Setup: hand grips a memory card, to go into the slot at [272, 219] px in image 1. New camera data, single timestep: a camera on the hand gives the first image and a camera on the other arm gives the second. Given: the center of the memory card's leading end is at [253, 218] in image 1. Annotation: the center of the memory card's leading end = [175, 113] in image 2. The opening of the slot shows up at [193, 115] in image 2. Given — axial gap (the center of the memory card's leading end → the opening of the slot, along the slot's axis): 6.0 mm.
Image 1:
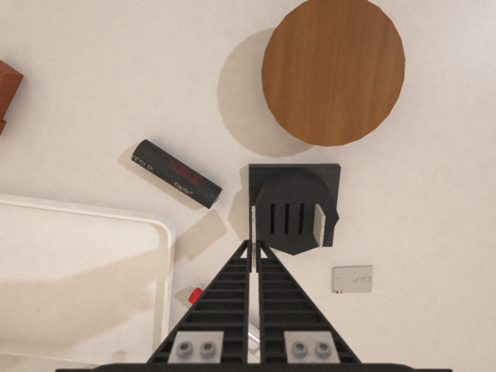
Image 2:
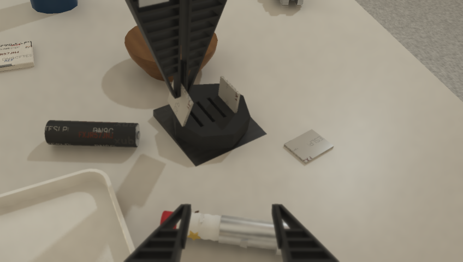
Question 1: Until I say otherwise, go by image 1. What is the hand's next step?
Tilt the memory card's rear end 17 deg towards the camera, pivoting on its leading end. Shift the memory card 13 mm right and 5 mm away from the camera. Then slide it straight in.
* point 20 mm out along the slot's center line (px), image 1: [274, 233]
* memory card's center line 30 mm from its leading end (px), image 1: [253, 253]
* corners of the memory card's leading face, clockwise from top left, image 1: [251, 205], [255, 205], [254, 230], [252, 230]
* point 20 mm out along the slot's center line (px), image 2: [195, 96]
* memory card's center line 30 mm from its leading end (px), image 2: [183, 91]
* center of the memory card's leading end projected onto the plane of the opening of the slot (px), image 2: [175, 118]
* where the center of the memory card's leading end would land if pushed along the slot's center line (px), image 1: [253, 215]
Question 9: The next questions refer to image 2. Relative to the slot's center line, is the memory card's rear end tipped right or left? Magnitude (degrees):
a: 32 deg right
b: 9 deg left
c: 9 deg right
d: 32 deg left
c
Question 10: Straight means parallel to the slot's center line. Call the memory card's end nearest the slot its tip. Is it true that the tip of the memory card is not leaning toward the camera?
Yes
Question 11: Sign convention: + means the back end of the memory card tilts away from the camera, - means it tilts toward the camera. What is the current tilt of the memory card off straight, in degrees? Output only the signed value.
-14
